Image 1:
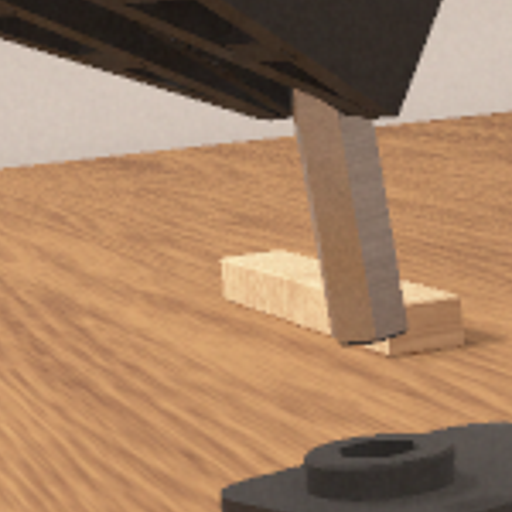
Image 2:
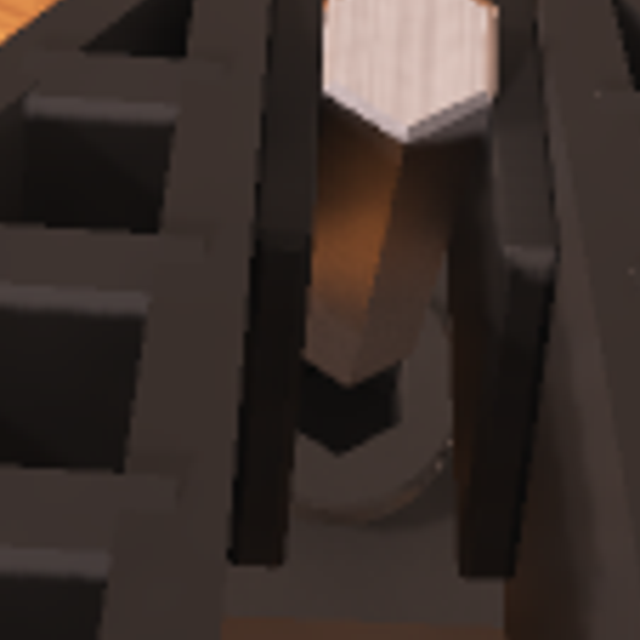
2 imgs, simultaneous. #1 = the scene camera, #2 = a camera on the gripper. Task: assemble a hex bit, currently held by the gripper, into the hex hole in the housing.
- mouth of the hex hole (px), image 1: x=378, y=448
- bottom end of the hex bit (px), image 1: x=370, y=336
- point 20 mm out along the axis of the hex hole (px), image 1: x=361, y=249
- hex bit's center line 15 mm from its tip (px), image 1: x=344, y=187
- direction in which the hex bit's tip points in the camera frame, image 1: [0.17, 0.96, 0.23]
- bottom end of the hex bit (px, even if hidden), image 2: x=352, y=317
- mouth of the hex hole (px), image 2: x=340, y=383
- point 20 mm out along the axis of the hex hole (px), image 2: x=362, y=266
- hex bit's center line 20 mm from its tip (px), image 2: x=373, y=221
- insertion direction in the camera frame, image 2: [-0.10, 0.53, 0.85]
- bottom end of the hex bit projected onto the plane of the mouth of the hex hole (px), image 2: x=341, y=379
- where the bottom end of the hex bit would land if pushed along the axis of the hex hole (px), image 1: x=380, y=448
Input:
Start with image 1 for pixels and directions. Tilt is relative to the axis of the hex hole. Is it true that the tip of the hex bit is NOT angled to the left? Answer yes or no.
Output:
yes
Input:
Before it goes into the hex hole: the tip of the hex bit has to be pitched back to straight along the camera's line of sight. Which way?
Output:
Toward the lens
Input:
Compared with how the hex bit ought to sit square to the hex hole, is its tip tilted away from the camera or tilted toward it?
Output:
Away from the camera
